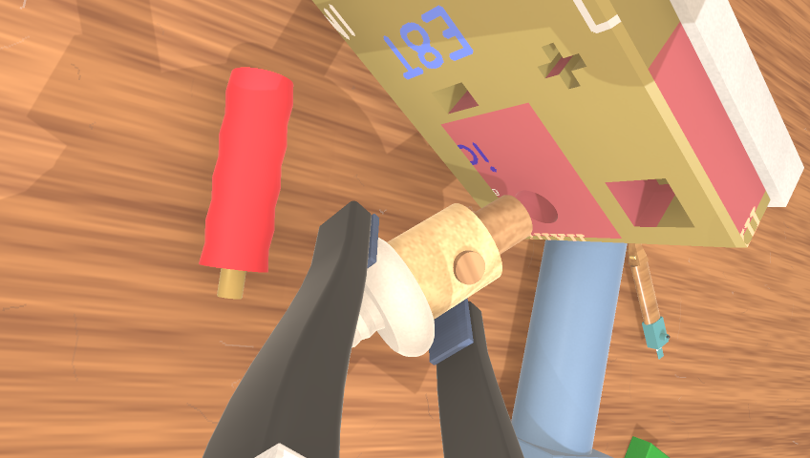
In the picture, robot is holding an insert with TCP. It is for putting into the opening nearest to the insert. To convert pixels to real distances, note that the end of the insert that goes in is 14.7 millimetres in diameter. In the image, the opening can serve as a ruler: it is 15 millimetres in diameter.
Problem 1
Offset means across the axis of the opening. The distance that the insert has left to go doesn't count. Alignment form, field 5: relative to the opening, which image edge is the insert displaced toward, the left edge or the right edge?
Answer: Left edge

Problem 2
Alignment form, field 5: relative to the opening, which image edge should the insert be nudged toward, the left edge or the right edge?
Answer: Right edge

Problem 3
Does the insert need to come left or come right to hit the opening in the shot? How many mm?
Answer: Right, 3 mm

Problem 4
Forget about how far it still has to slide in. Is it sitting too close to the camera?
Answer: Yes

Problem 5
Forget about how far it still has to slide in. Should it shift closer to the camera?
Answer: No

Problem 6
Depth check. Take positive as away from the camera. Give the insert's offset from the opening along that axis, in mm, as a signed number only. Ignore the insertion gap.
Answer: -3

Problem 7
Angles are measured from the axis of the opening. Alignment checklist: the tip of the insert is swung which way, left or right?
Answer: right
